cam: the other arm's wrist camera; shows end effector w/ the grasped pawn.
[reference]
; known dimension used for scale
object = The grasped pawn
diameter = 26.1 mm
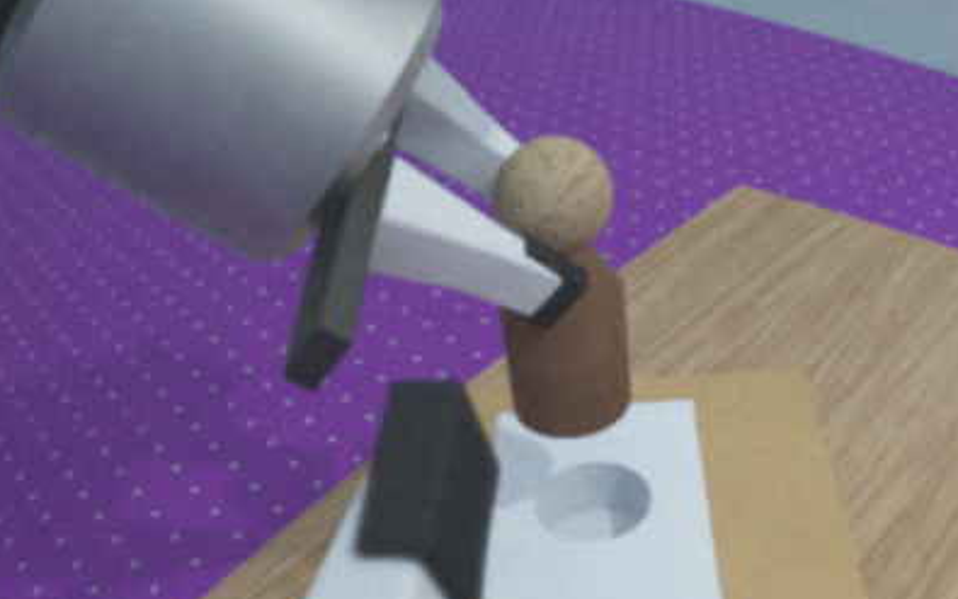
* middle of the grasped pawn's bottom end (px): (572, 403)
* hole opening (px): (593, 500)
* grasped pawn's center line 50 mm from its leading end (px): (552, 198)
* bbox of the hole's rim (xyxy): [534, 461, 652, 542]
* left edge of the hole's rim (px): (534, 507)
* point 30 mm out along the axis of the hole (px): (582, 399)
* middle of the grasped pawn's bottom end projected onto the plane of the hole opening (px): (583, 502)
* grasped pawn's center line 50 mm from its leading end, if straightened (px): (552, 198)

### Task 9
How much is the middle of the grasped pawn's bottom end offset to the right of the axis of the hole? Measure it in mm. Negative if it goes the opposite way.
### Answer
-2.3

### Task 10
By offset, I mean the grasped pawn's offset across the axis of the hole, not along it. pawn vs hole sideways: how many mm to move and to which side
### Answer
2.3 mm, right
